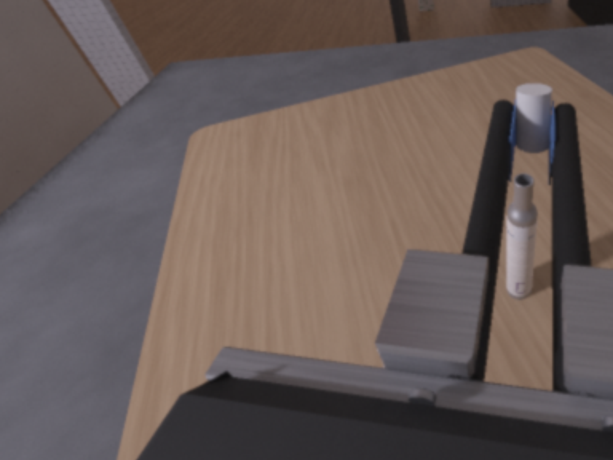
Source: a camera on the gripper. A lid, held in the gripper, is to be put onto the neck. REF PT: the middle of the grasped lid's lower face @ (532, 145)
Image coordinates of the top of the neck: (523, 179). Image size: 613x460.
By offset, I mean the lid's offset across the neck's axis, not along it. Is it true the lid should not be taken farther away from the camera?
No

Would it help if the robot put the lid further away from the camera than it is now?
Yes

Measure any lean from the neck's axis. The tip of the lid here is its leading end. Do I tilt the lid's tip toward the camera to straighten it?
No.

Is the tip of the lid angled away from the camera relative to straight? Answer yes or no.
no

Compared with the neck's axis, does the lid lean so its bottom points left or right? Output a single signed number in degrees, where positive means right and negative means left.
2
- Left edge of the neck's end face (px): (514, 179)
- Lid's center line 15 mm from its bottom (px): (533, 112)
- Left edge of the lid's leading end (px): (515, 145)
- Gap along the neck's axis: 3.6 cm
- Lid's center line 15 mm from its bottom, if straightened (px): (534, 116)
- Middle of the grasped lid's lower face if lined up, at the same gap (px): (526, 121)
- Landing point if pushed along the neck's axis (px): (529, 205)
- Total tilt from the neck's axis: 12°
